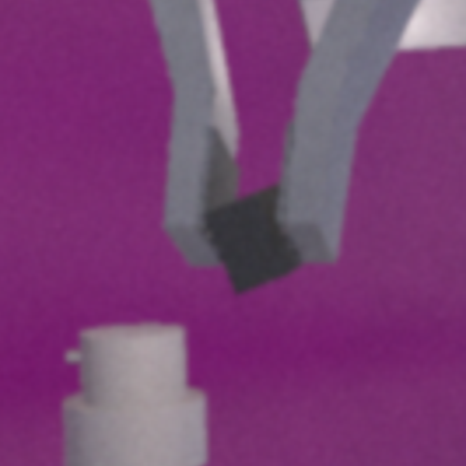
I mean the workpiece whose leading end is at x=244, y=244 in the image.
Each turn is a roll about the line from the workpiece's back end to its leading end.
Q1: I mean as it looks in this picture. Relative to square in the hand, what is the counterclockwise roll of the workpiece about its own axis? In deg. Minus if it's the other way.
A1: 20
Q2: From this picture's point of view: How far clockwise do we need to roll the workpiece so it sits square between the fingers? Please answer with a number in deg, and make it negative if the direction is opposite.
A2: 20
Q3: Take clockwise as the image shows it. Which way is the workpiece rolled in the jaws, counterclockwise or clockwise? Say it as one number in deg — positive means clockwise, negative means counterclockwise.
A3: -20
